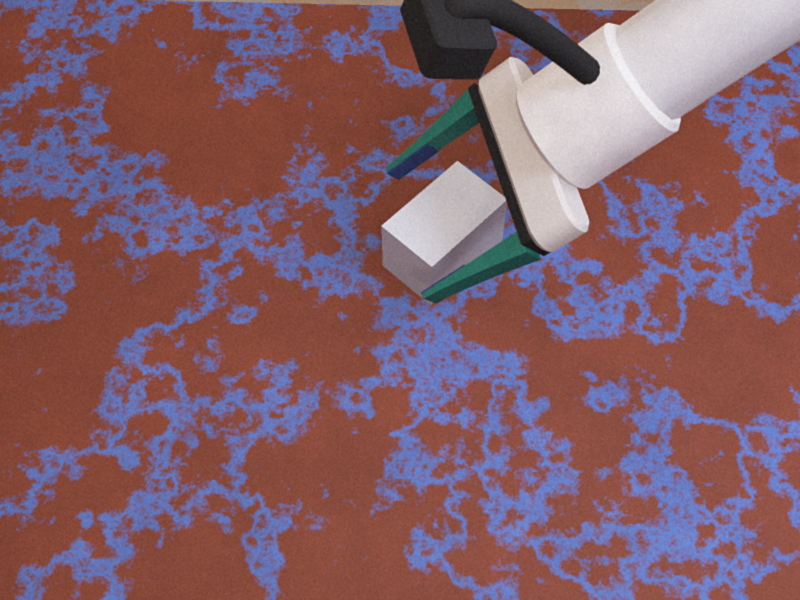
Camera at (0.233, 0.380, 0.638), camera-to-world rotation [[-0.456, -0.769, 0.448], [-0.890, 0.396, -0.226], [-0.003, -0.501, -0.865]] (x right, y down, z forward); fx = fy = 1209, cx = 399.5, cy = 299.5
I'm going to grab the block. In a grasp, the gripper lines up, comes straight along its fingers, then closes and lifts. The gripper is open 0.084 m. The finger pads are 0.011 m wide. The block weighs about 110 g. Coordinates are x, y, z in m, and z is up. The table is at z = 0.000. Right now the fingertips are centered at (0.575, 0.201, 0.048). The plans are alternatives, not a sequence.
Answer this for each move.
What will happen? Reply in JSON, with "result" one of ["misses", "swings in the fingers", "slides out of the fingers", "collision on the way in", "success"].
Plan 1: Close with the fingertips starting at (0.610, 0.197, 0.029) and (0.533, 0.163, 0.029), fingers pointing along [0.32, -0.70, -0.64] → {"result": "success"}
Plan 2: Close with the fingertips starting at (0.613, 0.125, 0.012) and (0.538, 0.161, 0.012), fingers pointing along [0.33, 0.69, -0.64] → {"result": "slides out of the fingers"}
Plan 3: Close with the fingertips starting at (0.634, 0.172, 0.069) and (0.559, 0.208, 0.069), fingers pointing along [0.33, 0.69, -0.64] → {"result": "misses"}
